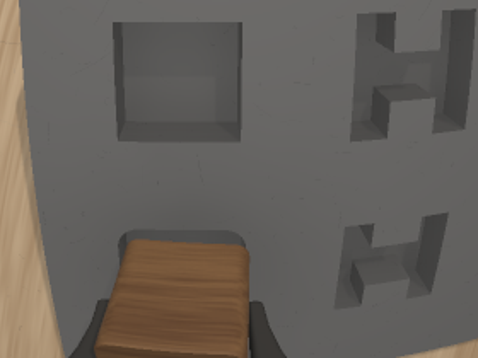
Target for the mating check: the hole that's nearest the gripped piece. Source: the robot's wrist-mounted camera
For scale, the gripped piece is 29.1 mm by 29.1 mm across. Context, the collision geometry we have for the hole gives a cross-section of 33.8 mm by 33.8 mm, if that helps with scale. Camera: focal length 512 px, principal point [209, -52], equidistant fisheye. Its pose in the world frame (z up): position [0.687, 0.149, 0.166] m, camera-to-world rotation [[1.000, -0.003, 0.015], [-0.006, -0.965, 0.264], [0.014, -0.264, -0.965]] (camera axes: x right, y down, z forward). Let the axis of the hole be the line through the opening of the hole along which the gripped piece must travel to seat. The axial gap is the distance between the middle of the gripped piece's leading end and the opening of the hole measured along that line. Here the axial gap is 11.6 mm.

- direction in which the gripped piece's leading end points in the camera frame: [0.07, -0.16, 0.99]
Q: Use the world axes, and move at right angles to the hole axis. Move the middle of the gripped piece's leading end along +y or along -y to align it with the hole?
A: -y
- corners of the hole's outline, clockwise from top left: [116, 228], [246, 229], [243, 319], [125, 318]
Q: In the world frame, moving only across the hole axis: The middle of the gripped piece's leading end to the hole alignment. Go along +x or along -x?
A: -x
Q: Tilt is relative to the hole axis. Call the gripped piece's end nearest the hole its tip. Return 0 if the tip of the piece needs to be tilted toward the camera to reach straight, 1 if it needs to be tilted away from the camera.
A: 1
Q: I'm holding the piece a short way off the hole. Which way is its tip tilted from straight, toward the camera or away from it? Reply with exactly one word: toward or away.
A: toward
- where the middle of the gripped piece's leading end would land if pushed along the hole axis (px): [189, 256]
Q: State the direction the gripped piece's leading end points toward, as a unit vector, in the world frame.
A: [0.08, 0.41, -0.91]
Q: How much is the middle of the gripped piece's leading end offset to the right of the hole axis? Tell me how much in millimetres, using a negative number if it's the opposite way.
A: 1.6
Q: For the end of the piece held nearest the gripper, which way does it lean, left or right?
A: left
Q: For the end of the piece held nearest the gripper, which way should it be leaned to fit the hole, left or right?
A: right
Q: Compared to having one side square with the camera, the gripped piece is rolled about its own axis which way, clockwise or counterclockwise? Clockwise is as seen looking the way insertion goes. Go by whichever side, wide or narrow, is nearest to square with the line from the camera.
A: counterclockwise
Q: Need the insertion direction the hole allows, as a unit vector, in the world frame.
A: [0.00, 0.29, -0.96]
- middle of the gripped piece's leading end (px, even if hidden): [188, 282]
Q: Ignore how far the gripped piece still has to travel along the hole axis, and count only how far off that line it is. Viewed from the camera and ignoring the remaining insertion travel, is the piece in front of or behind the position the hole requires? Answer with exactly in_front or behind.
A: in_front
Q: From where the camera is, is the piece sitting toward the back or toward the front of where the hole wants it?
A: front
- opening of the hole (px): [182, 278]
